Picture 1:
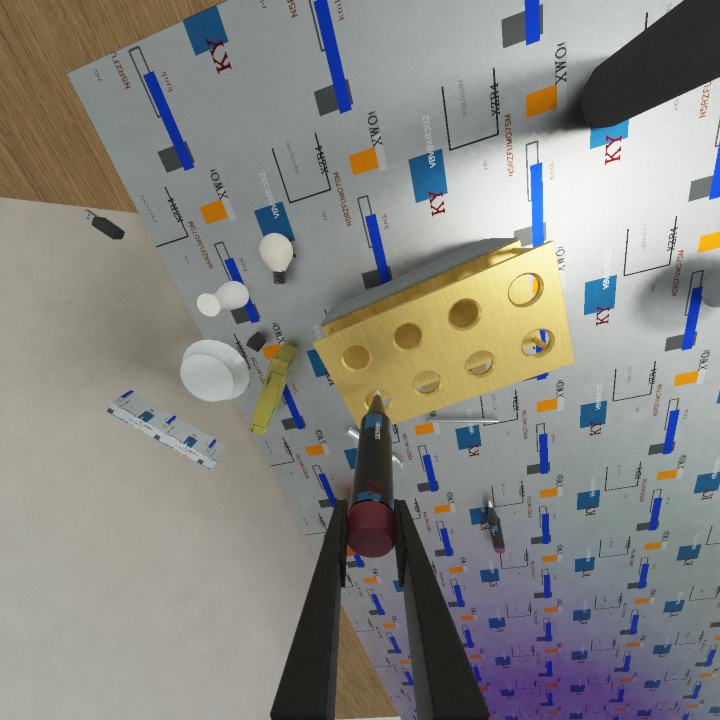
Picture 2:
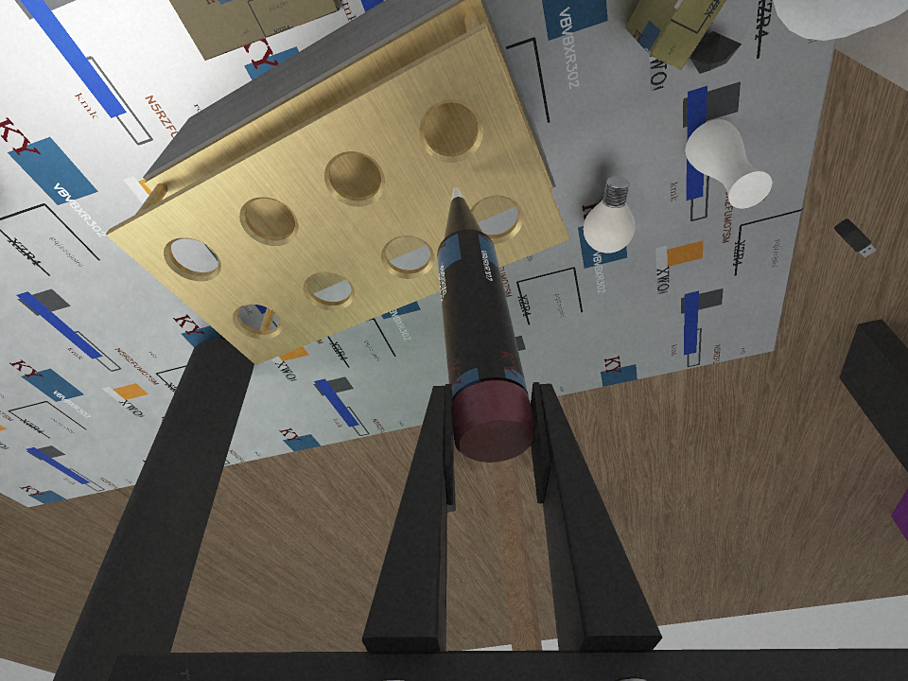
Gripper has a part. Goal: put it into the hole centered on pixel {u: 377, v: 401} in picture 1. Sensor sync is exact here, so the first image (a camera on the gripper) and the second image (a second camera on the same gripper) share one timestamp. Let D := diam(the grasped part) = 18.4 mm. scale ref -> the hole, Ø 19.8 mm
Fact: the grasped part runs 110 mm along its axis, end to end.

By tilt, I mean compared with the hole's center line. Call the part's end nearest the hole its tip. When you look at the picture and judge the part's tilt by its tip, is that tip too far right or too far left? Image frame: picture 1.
The tip is too far right.
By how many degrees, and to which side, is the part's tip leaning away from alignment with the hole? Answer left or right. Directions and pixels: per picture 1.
2 degrees, right
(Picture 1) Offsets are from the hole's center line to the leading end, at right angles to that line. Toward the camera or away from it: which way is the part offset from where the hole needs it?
Toward
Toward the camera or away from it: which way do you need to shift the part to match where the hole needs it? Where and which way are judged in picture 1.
Away
